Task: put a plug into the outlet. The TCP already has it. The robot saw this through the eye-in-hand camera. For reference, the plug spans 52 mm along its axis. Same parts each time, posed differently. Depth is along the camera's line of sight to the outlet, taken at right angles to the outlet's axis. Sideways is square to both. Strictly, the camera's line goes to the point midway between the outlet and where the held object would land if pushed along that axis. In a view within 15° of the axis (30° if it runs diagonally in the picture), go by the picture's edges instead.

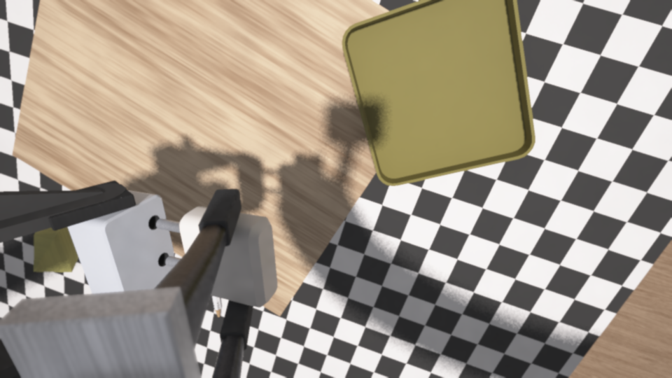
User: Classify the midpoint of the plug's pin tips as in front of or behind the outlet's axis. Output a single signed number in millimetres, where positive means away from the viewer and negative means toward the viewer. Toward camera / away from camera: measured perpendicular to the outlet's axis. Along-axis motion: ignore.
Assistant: 0.0

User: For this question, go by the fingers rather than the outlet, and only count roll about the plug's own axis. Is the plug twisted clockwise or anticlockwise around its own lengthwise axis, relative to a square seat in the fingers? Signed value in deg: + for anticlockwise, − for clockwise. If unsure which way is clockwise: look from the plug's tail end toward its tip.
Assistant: 0

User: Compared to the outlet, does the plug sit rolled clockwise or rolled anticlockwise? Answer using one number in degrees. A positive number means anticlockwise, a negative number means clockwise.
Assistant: 0

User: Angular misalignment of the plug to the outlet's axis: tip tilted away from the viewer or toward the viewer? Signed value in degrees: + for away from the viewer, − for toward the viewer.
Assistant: 0

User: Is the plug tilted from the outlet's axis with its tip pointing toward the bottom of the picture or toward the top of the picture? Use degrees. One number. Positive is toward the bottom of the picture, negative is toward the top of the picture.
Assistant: 0

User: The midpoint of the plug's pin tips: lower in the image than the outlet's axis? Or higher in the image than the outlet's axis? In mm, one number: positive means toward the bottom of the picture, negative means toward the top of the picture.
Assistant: 0.0
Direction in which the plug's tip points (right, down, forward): [-0.95, -0.12, 0.30]

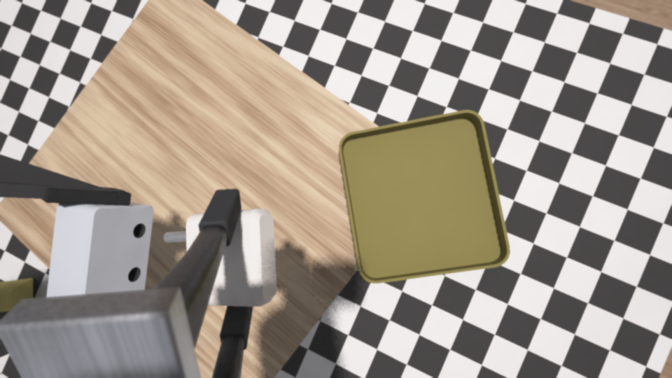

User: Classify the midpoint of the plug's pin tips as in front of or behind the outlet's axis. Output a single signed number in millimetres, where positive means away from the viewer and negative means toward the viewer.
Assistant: 7.9

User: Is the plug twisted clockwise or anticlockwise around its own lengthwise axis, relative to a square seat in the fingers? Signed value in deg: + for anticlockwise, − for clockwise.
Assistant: -27

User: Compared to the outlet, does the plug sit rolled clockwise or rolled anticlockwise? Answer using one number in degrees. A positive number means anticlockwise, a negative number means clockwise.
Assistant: -2

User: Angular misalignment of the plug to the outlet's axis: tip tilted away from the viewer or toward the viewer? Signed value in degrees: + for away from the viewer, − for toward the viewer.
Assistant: 7

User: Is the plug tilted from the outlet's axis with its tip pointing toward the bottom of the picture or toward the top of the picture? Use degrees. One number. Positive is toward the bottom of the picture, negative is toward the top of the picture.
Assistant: 11
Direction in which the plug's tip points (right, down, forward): [-0.93, 0.09, 0.35]

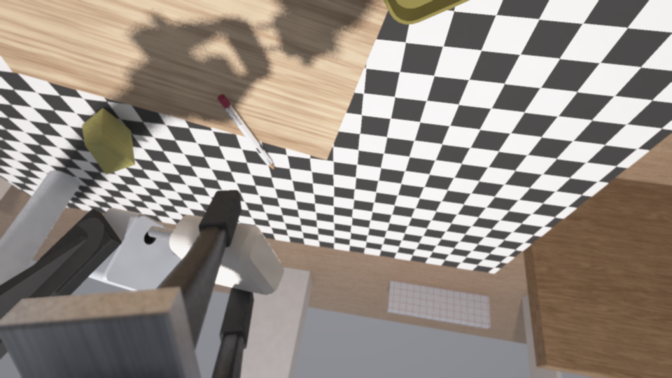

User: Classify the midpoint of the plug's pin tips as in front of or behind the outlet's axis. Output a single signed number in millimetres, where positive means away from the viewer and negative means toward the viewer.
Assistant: -4.9

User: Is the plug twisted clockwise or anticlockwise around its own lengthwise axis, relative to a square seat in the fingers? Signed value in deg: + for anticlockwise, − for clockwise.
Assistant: 29

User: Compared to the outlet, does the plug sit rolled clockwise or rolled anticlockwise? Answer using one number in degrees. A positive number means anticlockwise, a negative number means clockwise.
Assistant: -11

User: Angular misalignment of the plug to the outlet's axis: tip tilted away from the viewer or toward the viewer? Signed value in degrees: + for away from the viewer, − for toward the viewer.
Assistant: -4

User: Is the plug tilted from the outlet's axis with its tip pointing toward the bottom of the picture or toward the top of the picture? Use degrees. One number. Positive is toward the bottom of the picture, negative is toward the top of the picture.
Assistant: 2

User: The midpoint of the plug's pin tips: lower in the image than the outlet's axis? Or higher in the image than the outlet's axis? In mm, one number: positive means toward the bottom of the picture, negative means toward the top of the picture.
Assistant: -0.8
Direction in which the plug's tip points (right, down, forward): [-0.95, -0.12, 0.30]

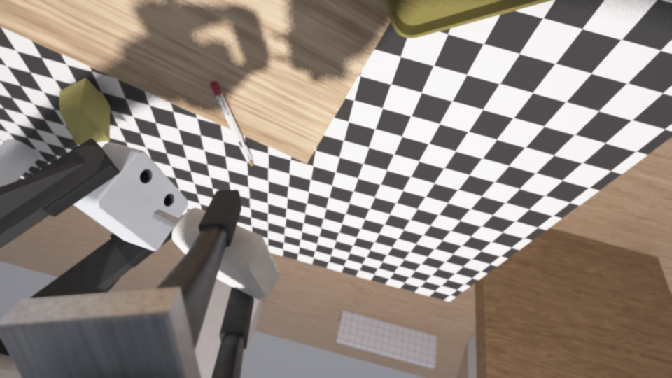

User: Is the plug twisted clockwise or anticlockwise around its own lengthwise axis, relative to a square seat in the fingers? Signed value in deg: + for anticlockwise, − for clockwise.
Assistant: 29

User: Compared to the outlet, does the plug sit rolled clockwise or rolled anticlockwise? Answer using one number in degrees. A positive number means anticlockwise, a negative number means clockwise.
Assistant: -3

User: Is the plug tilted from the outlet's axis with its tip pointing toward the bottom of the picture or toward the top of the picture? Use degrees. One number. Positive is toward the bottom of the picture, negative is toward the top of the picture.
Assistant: -6

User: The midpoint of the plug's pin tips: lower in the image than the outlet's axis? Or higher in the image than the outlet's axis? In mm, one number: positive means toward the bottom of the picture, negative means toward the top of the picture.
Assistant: 14.3
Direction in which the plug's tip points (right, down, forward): [-0.90, -0.33, 0.30]

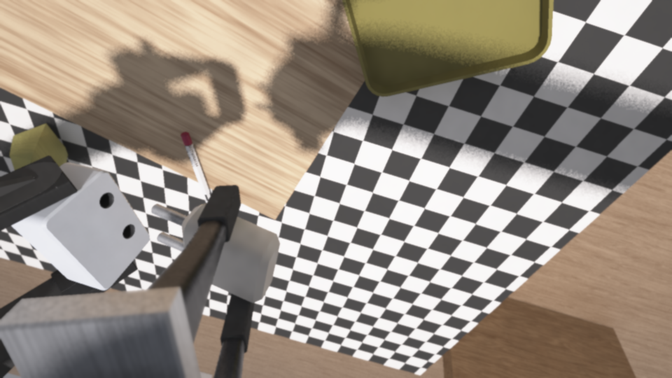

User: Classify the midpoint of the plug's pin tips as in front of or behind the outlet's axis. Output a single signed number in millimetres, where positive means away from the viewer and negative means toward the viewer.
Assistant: 6.0

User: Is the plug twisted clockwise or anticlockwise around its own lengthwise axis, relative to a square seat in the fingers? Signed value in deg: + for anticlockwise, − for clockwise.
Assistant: 18

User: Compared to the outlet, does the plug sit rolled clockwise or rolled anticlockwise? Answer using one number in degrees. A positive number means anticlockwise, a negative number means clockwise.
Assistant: -3

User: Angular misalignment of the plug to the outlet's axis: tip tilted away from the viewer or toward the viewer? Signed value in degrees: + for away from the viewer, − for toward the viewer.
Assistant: -13

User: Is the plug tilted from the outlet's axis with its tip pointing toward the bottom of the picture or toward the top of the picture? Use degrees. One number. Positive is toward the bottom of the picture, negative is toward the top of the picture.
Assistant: -9

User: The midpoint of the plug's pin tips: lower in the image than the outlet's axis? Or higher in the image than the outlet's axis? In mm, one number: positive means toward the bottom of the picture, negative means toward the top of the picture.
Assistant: -1.4
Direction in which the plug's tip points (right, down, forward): [-0.92, -0.38, 0.06]

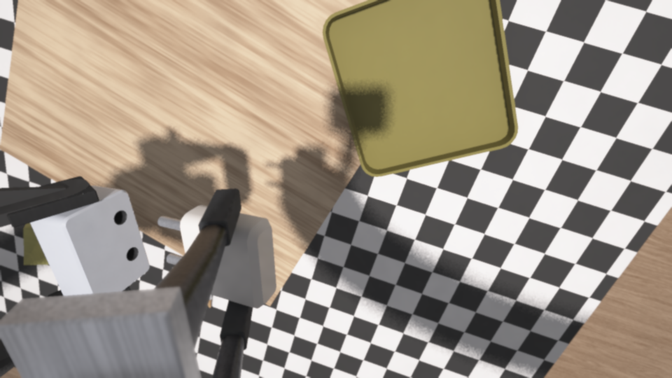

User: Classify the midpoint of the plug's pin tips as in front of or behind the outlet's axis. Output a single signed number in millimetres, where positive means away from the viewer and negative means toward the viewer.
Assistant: 4.0

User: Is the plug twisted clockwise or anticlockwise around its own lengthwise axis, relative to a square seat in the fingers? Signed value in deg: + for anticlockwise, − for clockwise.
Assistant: 0

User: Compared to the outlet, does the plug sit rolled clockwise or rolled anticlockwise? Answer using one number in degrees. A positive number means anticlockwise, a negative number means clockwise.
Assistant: -2

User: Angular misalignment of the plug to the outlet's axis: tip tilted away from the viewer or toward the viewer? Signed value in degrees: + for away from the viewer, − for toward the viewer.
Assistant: 1

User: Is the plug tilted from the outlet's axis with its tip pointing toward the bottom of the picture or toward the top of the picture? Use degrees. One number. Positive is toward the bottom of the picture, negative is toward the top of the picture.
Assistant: -2

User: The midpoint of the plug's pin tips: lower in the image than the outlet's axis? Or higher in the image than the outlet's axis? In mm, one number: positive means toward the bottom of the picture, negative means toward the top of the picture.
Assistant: -1.9
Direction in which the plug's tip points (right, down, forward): [-0.93, -0.15, 0.32]

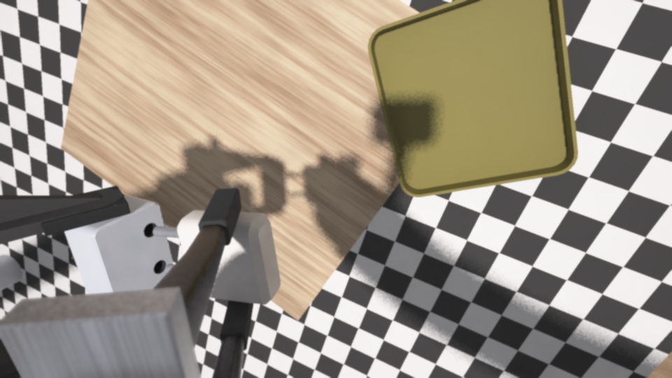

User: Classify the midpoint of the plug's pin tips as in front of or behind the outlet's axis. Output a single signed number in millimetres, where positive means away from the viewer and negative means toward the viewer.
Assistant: 0.4

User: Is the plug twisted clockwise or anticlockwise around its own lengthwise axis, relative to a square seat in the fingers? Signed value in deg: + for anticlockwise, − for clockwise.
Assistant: 0

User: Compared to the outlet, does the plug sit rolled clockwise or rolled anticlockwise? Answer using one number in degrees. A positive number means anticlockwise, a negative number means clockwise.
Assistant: 1

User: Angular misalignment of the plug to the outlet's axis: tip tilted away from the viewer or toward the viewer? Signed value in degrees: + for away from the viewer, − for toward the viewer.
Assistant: -5

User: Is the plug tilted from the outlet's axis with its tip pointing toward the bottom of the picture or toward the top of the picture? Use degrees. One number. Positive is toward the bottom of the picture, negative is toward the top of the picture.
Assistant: 11

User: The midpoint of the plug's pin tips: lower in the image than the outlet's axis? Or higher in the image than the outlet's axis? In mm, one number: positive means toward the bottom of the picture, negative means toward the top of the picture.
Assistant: -0.4
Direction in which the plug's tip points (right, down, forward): [-0.96, -0.03, 0.27]

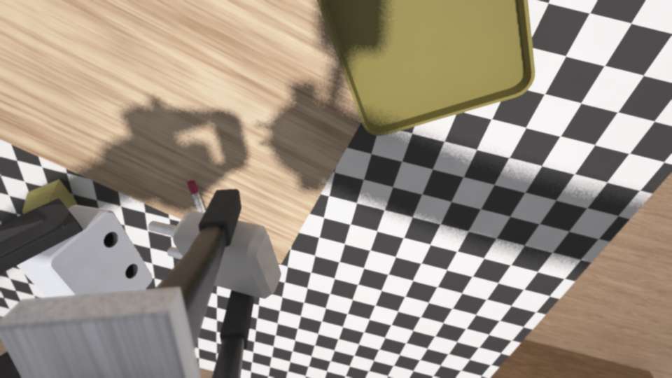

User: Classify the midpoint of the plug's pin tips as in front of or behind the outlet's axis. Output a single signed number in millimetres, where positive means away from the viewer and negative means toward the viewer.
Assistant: 6.7

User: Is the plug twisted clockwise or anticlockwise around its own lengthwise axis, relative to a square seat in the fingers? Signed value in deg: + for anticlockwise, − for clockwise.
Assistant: 23

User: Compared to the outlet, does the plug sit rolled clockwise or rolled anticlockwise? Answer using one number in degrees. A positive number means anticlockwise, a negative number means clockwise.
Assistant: 9

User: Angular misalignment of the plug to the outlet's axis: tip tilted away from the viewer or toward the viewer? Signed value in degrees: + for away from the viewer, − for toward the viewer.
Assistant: -4

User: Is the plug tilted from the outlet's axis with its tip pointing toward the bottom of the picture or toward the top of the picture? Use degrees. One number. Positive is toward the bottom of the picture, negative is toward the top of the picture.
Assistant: -3

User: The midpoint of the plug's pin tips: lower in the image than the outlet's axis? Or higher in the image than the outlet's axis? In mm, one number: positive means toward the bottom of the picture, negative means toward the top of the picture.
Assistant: -9.8
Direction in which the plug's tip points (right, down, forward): [-0.96, -0.17, 0.24]
